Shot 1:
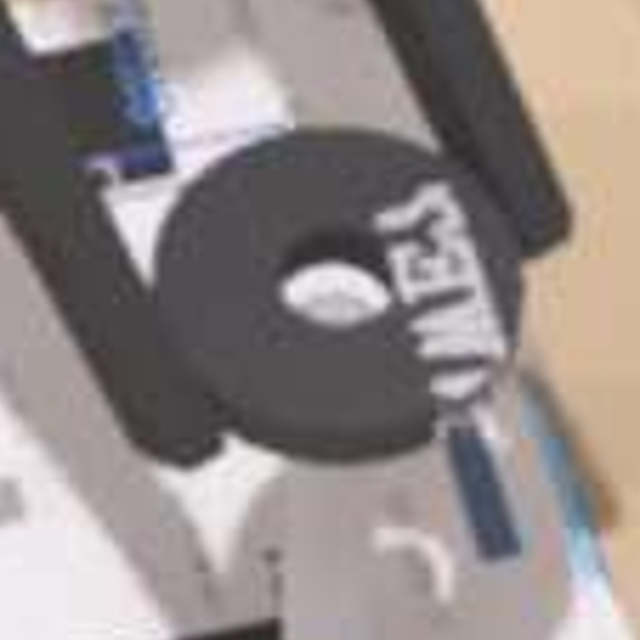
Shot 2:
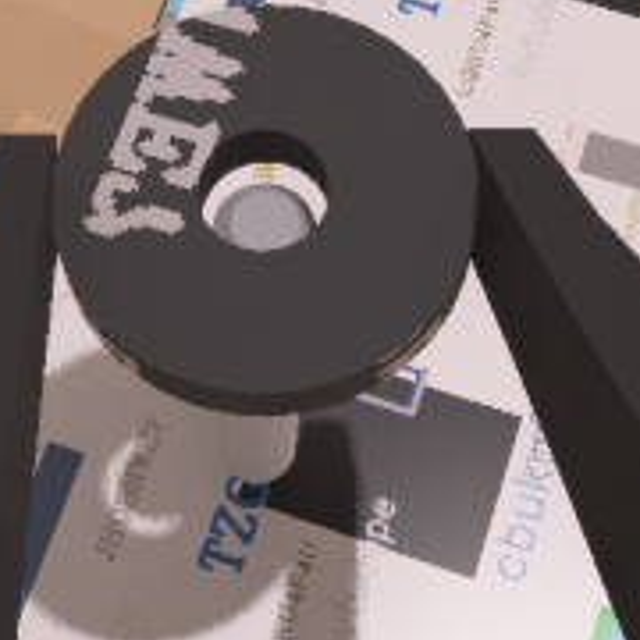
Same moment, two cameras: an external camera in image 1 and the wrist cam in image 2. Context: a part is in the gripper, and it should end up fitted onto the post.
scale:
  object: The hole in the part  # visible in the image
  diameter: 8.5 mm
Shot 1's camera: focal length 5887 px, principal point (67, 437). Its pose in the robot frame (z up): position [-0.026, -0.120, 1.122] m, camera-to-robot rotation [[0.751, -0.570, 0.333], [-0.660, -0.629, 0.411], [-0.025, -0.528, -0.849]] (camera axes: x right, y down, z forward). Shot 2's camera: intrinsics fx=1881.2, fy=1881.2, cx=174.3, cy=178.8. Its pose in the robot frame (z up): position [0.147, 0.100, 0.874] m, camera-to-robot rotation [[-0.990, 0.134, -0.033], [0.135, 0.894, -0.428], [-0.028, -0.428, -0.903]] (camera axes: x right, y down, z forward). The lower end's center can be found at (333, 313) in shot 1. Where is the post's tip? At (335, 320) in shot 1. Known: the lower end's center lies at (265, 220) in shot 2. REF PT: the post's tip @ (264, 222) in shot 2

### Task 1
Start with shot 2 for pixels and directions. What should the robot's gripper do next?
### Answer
Swing the part's top 3 degrees right, pivoting on its lower end. Then slide it straight on.

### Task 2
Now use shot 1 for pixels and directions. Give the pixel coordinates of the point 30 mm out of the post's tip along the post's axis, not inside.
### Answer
(341, 85)

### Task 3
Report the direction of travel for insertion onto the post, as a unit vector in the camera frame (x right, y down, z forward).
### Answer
[0.02, 0.53, 0.85]

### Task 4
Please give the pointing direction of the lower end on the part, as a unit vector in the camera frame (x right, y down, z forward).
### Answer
[-0.01, 0.55, 0.83]

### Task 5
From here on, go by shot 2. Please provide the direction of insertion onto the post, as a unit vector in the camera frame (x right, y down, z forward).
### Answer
[0.03, 0.43, 0.90]

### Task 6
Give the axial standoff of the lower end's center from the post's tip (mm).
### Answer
0.8 mm

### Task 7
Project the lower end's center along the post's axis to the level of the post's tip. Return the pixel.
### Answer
(265, 225)

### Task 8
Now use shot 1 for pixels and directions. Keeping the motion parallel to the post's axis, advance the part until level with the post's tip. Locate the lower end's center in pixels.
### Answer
(333, 319)

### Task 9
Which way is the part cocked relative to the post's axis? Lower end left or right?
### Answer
left
